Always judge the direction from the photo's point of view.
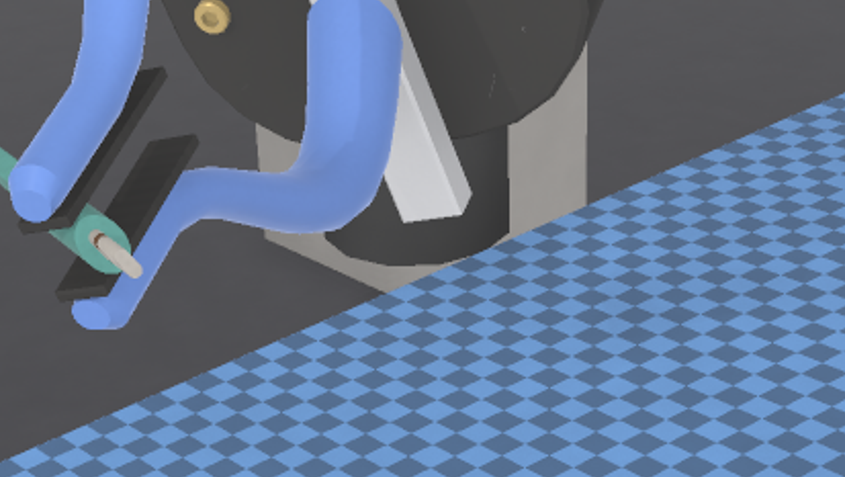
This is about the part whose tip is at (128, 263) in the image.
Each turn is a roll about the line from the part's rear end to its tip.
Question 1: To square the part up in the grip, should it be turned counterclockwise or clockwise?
clockwise
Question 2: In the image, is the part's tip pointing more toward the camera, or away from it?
toward
